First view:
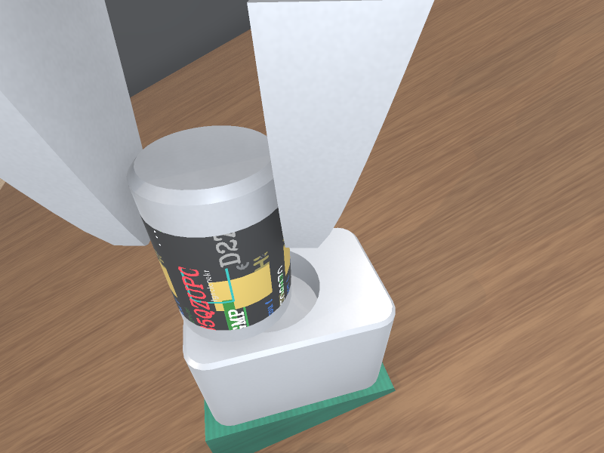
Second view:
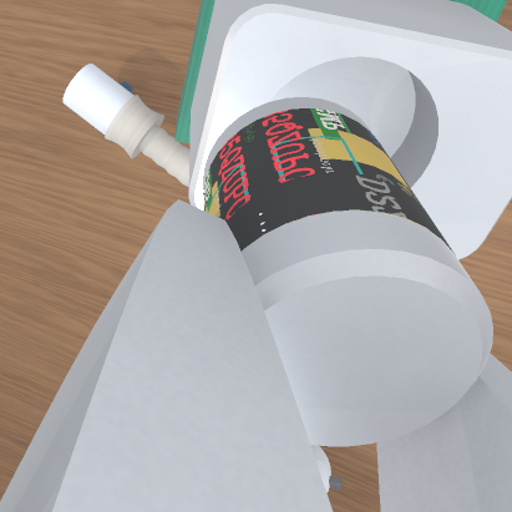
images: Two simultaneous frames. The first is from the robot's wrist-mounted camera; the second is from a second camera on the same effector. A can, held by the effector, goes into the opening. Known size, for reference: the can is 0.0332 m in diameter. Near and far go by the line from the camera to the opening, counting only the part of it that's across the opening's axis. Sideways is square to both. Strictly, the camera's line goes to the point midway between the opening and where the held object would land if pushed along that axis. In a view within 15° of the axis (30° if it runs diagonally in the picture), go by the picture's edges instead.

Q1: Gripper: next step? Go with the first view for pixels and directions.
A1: Move the can 9.6 mm right and 5.8 mm away from the camera. Then slide it straight in.
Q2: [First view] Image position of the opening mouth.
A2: (266, 285)
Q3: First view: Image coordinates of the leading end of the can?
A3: (237, 296)
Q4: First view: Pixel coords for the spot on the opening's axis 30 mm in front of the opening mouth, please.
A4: (257, 215)
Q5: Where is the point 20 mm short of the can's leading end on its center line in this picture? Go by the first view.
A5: (227, 248)
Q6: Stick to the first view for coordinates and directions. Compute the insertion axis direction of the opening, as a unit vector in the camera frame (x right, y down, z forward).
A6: [0.02, 0.76, 0.65]
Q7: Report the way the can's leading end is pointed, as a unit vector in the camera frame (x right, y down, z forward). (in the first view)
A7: [0.02, 0.77, 0.63]
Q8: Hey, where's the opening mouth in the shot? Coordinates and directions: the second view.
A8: (342, 146)
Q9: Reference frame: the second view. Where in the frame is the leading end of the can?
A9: (289, 175)
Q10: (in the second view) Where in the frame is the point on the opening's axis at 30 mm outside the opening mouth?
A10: (387, 238)
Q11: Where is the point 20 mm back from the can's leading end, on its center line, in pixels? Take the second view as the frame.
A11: (308, 235)
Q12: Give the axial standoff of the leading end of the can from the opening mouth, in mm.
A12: 4.8
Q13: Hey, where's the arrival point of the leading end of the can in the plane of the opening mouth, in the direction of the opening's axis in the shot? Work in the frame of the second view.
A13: (285, 163)
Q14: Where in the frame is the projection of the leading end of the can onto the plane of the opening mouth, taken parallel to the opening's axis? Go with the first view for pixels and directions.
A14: (239, 305)
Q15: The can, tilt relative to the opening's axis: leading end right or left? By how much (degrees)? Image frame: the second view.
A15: 1° left
